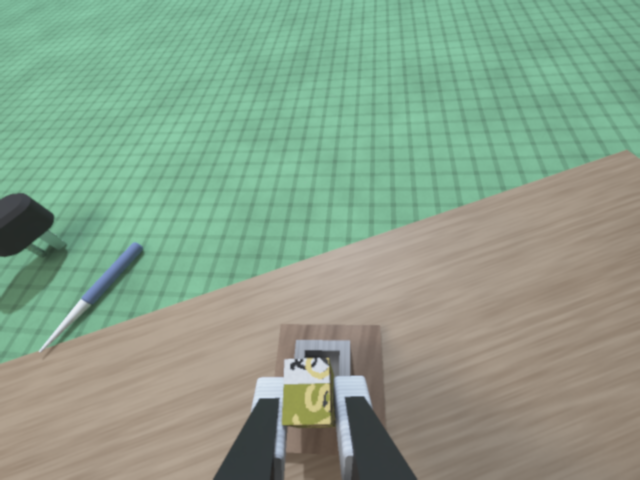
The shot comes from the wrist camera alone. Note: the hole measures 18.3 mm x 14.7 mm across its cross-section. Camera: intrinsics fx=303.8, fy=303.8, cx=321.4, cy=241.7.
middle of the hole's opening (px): [321, 373]
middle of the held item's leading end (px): [317, 400]
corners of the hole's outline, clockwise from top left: [304, 349], [339, 350], [338, 400], [300, 398]
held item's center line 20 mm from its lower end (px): [310, 394]
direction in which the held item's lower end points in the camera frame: [0.09, 0.54, 0.84]
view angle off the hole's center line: 11.8 degrees
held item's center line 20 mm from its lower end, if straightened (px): [308, 394]
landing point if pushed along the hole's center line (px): [319, 402]
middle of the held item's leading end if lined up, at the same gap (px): [319, 371]
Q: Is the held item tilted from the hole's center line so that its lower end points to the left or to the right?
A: left
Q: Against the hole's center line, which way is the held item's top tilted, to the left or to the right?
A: right
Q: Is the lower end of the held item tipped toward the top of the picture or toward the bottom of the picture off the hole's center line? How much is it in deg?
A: 0.0 degrees
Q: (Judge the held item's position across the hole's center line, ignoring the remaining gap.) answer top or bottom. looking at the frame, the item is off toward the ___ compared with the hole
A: bottom
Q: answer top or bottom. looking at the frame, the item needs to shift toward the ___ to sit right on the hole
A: top
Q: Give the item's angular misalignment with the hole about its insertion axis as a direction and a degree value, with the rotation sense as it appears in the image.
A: anticlockwise 3.7 deg
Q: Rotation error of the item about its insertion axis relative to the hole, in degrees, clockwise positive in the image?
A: -3.7
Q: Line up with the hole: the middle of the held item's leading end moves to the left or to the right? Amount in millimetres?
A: right, 0.7 mm
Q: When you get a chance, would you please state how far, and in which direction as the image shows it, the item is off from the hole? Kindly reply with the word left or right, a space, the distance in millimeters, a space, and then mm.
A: left 0.7 mm
